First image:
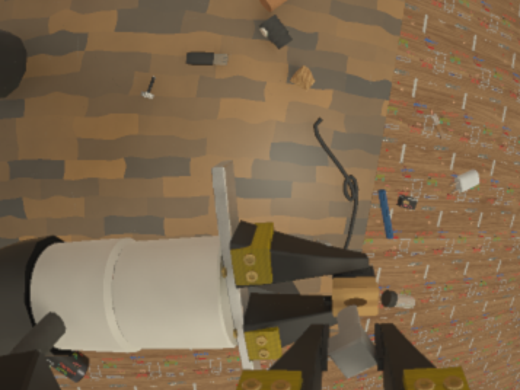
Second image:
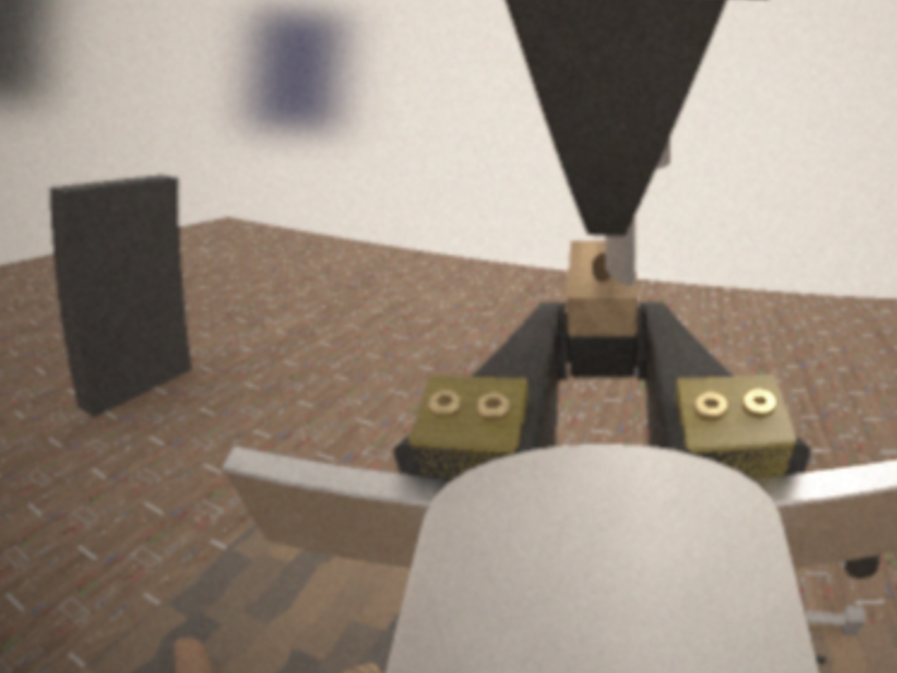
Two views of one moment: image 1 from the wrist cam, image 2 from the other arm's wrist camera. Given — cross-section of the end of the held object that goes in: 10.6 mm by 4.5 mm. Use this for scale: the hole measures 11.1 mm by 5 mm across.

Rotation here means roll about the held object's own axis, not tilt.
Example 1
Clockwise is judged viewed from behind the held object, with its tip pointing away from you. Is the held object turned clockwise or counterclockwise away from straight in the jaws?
counterclockwise

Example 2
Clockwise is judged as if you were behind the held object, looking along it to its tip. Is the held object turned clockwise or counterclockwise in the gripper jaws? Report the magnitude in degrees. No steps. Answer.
counterclockwise, 29°

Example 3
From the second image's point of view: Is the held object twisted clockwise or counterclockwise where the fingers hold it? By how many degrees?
counterclockwise, 29°
